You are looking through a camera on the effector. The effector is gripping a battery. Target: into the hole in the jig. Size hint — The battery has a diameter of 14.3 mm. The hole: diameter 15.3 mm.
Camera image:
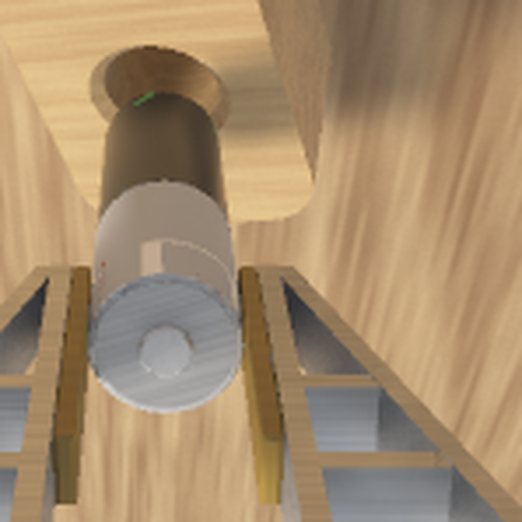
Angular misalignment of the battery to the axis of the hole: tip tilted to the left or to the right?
Left
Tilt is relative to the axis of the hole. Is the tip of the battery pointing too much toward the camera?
No
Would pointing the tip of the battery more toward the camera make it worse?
No
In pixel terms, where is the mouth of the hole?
(159, 97)
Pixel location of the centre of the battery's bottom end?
(161, 144)
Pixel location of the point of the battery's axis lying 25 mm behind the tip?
(163, 229)
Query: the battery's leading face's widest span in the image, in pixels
114
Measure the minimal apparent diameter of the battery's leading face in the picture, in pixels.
106
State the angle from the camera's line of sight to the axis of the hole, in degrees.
48
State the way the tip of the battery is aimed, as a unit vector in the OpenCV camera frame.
[0.00, -0.34, 0.94]
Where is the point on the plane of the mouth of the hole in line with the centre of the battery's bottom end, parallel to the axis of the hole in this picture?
(172, 100)
